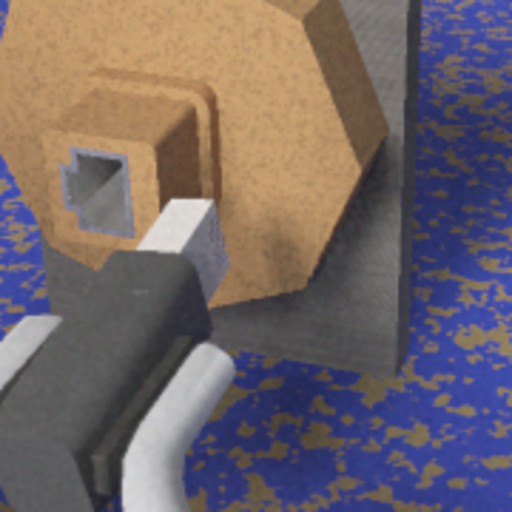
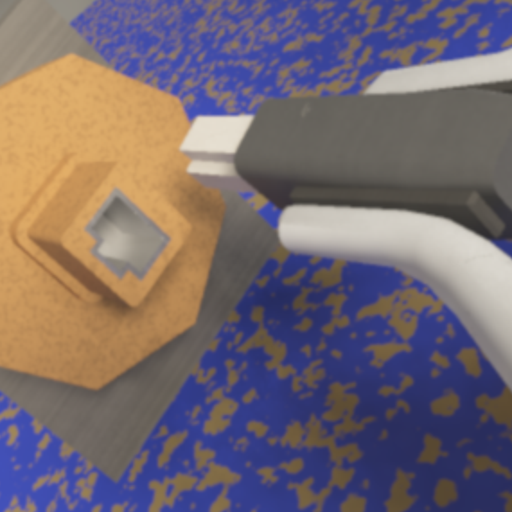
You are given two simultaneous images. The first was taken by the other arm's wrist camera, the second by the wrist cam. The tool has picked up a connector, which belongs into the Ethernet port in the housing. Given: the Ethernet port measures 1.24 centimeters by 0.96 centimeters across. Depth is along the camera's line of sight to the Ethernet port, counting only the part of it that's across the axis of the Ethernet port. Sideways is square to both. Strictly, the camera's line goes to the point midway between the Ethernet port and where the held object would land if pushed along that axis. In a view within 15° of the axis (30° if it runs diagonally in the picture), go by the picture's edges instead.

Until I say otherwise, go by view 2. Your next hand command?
Tilt the connector's rear end 3° up in the image and 5° closer to the camera, pivoting on its tip. Turn it 8° clockwise, as seen from its rear end. Move the connector 14.7 mm down in the image and 11.5 mm closer to the camera. Then slide it straight in.
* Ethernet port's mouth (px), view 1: [103, 193]
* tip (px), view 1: [202, 232]
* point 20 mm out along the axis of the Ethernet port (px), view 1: [39, 257]
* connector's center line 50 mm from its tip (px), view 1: [45, 472]
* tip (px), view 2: [209, 152]
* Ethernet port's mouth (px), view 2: [128, 234]
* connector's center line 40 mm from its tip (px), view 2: [435, 163]
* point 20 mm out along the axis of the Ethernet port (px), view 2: [196, 244]
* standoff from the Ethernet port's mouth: 6.1 mm
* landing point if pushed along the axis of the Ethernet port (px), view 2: [189, 153]
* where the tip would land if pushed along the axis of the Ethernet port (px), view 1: [217, 212]
